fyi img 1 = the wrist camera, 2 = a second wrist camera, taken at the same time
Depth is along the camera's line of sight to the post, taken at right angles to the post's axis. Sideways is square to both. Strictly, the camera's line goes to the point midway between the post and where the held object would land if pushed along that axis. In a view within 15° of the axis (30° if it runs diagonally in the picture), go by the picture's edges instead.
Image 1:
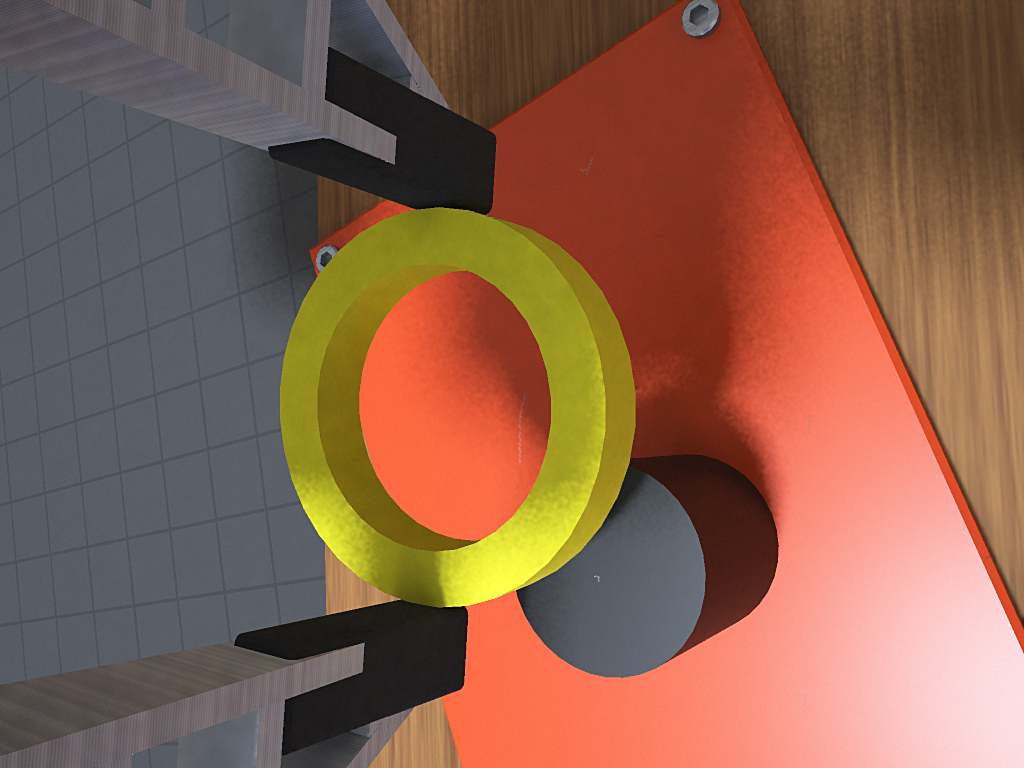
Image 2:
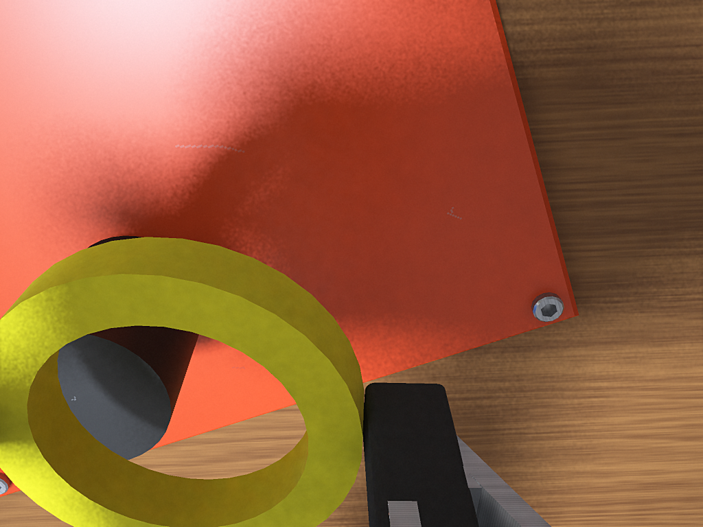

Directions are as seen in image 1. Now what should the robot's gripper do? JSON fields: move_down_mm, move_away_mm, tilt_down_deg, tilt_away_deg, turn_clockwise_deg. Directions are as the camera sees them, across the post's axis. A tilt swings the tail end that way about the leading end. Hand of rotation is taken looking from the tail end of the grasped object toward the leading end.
{"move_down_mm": 20.9, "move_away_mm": -9.5, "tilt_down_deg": -3, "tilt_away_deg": 1, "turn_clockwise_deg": 0}
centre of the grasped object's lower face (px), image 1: [463, 405]
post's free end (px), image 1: [602, 568]
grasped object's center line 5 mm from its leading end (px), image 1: [438, 406]
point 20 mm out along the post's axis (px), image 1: [515, 594]
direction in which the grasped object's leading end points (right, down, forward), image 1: [0.51, -0.01, 0.86]
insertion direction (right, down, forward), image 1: [0.53, 0.04, 0.85]
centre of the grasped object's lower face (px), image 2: [186, 391]
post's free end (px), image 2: [83, 402]
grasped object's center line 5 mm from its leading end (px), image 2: [175, 421]
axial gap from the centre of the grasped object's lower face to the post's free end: 11.8 mm
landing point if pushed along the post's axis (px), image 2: [205, 335]
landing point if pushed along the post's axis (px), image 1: [516, 407]
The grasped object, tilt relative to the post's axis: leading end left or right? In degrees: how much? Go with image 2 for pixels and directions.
right, 2 degrees
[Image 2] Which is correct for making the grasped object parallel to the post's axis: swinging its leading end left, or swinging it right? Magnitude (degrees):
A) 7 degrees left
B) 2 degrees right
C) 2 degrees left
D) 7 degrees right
C
